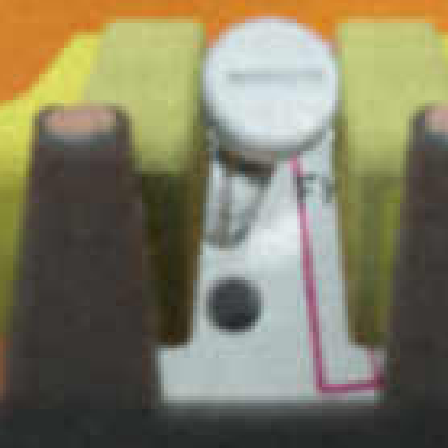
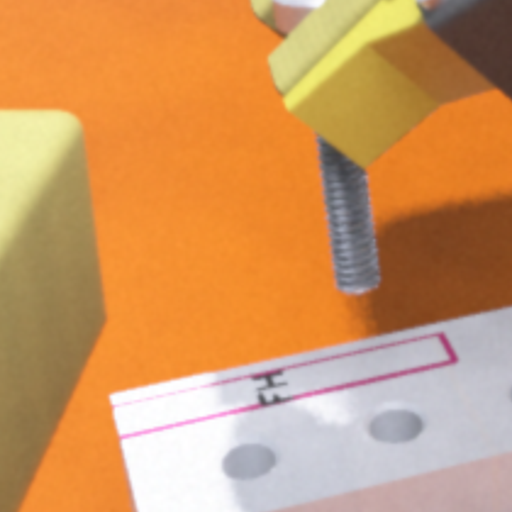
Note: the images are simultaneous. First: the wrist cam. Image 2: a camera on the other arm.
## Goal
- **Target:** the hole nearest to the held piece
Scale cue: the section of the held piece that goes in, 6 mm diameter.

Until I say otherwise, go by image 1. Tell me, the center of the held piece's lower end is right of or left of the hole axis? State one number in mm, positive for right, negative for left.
-0.6
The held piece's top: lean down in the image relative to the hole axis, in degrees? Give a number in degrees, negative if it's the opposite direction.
-1.9
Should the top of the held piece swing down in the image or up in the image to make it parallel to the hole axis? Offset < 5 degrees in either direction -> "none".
none
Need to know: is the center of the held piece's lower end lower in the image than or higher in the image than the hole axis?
Higher
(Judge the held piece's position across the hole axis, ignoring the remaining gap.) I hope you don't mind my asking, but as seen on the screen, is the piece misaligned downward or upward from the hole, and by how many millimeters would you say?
Upward, 4.0 mm
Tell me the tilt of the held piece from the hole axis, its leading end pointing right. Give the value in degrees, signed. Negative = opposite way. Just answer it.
-8.0
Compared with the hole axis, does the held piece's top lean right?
Yes
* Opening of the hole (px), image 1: [235, 304]
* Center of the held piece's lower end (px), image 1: [223, 225]
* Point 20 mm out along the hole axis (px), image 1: [230, 269]
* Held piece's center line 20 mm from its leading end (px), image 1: [244, 164]
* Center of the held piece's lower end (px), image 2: [358, 283]
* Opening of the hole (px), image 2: [395, 421]
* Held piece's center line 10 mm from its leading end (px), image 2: [348, 214]
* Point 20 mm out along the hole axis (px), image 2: [389, 304]
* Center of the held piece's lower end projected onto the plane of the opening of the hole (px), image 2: [368, 429]
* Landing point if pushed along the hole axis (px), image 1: [231, 274]
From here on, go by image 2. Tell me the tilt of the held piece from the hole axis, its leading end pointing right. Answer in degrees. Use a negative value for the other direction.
3.0
